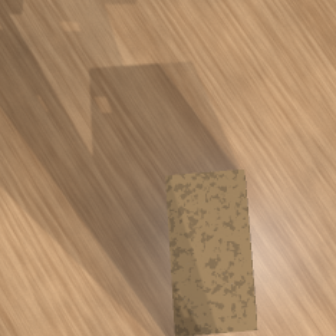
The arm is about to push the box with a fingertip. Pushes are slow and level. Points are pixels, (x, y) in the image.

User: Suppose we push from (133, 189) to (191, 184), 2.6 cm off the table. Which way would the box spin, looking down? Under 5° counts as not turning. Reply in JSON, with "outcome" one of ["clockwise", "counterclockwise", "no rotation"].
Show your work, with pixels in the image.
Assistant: In the image, it goes mostly right.
The center of mass is at (213, 251).
The push's line passes above the center of mass.
Pushing right, above the center of mass, turns it clockwise.
Answer: {"outcome": "clockwise"}
